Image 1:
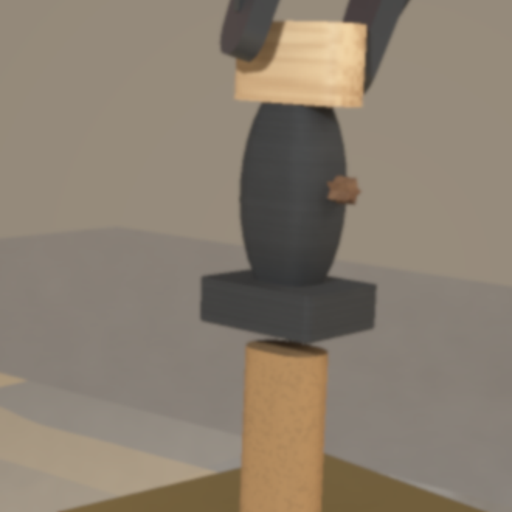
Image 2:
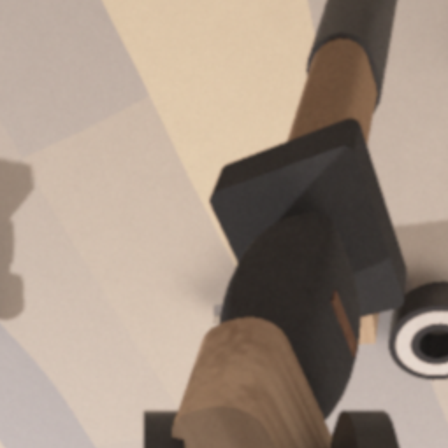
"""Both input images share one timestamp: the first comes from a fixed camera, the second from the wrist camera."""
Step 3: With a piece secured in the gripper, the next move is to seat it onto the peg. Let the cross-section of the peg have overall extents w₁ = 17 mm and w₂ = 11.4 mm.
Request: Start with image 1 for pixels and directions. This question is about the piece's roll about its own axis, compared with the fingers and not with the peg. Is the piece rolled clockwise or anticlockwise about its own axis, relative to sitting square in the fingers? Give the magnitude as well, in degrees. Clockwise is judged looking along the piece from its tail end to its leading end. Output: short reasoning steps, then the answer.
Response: Across its leading end, its midline runs from (234, 313) to (344, 336)
Square in the fingers, that would run from (261, 310) to (315, 339)
So it's rolled about 29° anticlockwise
Answer: Anticlockwise, 29 degrees

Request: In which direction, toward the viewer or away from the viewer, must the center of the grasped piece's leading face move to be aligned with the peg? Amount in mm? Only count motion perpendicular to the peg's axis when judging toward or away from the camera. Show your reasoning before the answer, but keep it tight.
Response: Image 1: leading end at (287, 324), peg at (286, 348)
Image 2: leading end at (315, 221), peg at (309, 221)
Let g be the gap along the axis, d the offset away from image 1's camera, and s the offset to the right in image 1
s ≈ -0.1 mm
In image 1 it looks 4.5 mm out along the axis: 0.98 g + 0.22 d = 4.5
In image 2 it looks -0.1 mm out along the axis: 0.51 g - 0.81 d + 0.29 s = -0.1
Solving: g = 4.0 mm, d = 2.6 mm
Answer: Toward, 2.6 mm

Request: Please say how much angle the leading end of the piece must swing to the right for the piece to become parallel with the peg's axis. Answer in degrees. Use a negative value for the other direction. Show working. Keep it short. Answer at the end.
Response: Leading end at (287, 324)
50 mm back along its center line: (298, 61)
If it were straight, that would be at (298, 60)
The difference has a component of 0.5 px to the right
At about 5.39 px/mm, that's 0.5 / 5.39 = 0.1 mm
Its tail end leans asin(0.1 / 50) = 0° that way
Answer: 0

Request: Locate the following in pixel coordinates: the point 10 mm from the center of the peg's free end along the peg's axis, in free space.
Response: (288, 296)

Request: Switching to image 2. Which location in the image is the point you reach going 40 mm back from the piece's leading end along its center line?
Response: (275, 392)

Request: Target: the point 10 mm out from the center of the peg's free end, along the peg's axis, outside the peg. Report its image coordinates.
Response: (301, 255)

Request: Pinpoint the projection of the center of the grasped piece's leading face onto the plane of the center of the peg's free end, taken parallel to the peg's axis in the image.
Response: (318, 208)

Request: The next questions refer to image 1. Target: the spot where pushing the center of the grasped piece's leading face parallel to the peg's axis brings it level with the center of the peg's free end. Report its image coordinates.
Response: (286, 345)
